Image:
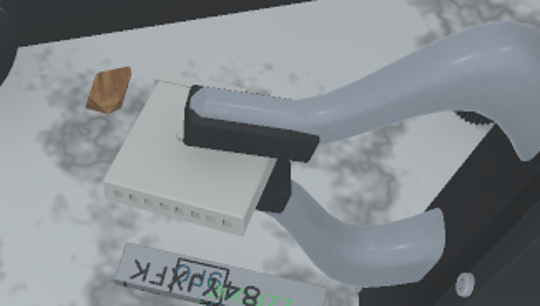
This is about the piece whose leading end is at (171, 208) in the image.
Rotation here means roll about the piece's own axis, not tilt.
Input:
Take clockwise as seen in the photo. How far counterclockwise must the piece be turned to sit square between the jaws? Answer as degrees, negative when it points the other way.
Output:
-13.9
